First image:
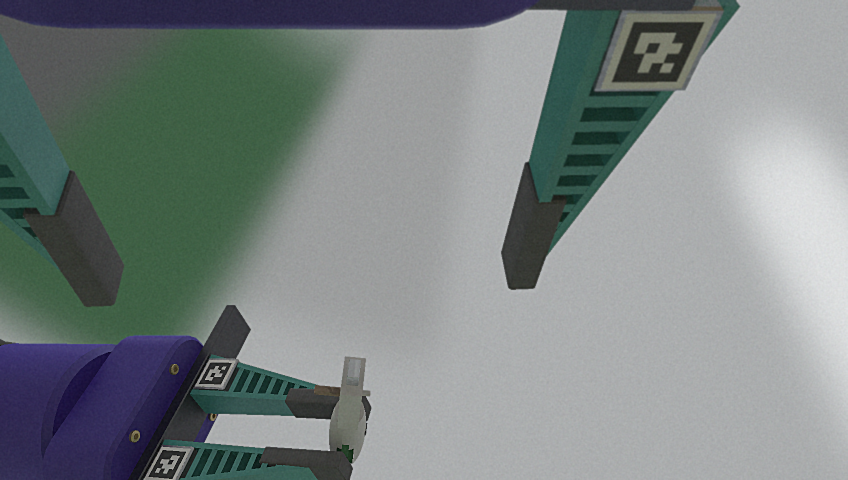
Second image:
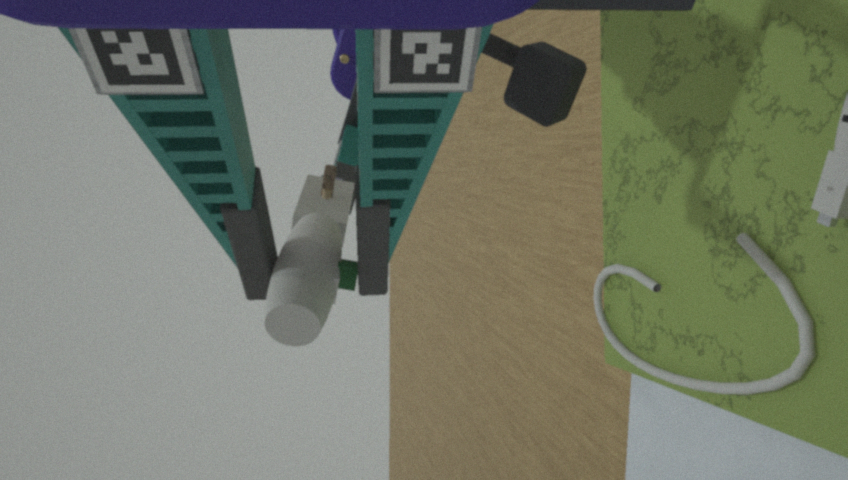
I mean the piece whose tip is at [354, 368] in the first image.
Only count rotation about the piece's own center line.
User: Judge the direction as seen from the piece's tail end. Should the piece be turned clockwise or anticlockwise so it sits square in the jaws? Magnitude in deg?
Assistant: Anticlockwise, 10.7°

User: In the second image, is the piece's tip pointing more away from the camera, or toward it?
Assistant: Away

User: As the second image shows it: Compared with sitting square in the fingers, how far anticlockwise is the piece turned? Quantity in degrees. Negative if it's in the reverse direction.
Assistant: -10.7

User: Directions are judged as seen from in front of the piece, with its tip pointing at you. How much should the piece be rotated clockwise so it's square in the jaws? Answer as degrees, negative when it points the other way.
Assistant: 10.7

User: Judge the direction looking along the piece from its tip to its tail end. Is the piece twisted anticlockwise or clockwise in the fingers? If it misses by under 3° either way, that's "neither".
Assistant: Anticlockwise
